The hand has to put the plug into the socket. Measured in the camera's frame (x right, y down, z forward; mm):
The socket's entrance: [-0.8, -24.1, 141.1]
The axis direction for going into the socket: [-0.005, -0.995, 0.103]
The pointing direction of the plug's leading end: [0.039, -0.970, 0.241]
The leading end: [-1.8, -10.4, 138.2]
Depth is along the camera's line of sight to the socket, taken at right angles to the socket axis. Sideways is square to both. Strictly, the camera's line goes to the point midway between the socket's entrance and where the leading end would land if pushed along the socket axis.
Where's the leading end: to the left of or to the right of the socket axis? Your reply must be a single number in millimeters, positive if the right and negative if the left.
-1

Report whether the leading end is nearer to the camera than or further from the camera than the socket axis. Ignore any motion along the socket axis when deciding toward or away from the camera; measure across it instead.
nearer

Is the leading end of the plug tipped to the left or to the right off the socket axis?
right

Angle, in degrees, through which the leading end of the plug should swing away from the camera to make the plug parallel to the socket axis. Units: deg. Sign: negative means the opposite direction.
-8
